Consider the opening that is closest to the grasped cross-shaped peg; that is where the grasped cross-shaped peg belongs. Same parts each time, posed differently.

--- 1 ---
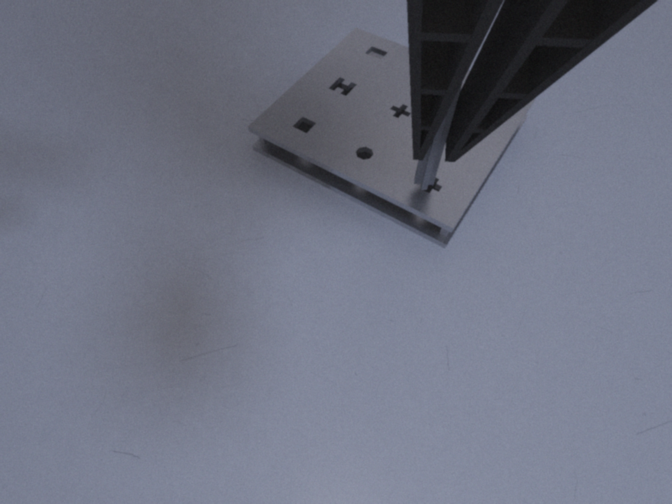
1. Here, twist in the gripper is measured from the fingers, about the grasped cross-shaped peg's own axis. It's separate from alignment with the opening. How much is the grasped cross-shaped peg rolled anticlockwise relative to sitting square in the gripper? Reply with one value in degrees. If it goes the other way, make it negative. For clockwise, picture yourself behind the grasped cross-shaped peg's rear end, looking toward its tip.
0
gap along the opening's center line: 3.4 mm

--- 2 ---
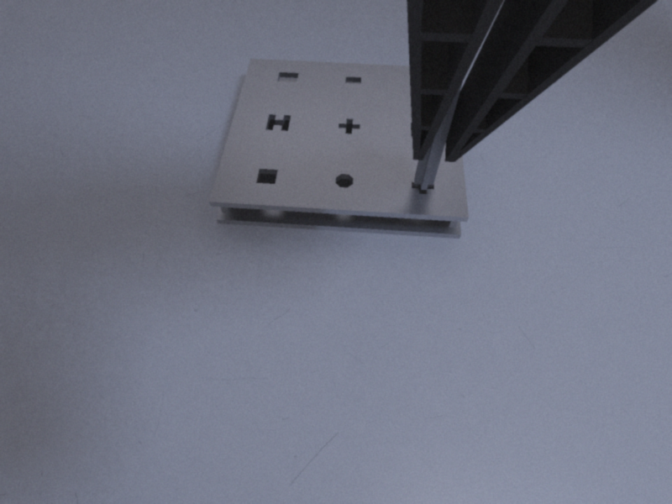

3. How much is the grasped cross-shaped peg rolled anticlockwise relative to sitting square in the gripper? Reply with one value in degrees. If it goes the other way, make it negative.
0
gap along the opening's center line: 1.8 mm
